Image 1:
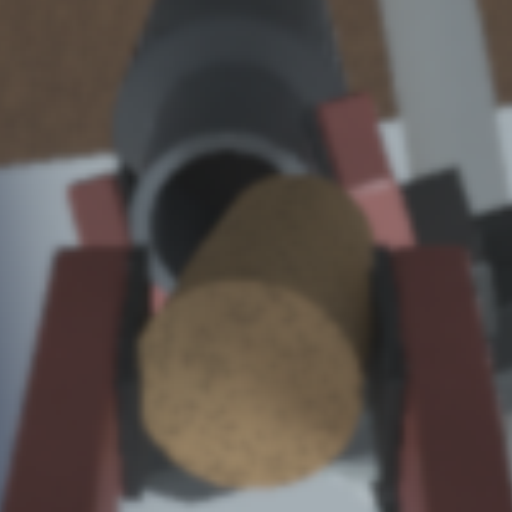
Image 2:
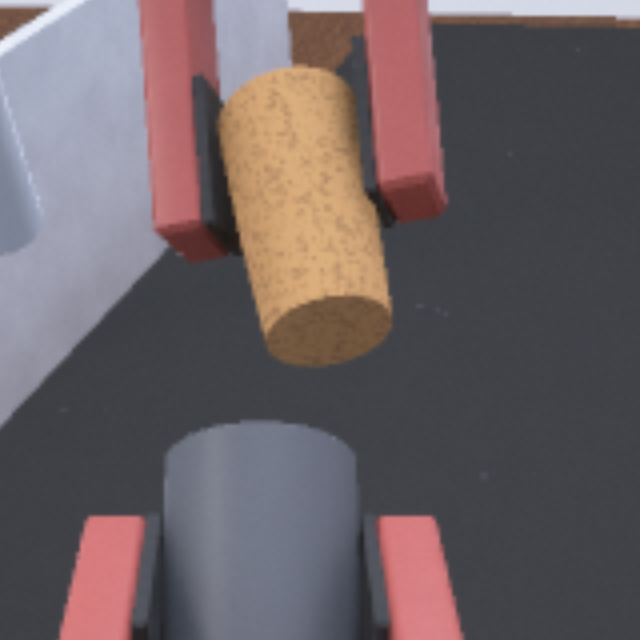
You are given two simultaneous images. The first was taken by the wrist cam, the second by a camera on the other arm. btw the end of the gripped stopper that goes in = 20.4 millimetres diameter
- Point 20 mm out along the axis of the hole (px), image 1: [224, 281]
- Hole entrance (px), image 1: [228, 226]
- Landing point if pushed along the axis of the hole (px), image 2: [331, 466]

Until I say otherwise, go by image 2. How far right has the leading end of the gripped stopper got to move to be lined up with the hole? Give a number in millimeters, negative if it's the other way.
-9.6
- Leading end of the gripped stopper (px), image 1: [298, 247]
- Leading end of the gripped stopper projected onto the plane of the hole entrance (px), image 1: [294, 193]
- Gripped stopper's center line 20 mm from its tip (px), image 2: [306, 216]
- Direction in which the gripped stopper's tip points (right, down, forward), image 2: [0.15, 0.93, -0.33]
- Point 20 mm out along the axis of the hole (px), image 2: [260, 330]

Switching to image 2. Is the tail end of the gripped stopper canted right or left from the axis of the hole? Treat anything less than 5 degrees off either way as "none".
Left
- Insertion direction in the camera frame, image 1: [-0.01, -0.40, 0.92]

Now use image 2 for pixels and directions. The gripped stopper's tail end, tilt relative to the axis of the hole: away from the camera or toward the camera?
Away

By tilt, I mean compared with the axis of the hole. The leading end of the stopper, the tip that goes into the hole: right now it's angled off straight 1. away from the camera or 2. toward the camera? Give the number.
2

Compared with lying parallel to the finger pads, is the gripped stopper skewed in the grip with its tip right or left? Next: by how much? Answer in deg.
9 degrees right
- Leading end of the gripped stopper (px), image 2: [329, 332]
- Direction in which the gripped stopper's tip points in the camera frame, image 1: [0.14, -0.40, 0.90]

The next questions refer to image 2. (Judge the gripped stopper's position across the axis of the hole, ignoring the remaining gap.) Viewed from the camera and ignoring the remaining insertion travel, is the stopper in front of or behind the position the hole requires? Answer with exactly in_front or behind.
behind

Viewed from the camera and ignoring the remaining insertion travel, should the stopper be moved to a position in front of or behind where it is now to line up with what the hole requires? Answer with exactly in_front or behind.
in_front
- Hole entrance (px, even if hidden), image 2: [260, 462]
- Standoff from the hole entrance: 20.6 mm
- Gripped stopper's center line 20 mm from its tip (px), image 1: [273, 314]

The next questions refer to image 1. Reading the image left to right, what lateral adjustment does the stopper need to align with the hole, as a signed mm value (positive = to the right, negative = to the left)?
-8.7 mm

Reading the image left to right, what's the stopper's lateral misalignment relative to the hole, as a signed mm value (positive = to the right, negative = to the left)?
+8.7 mm
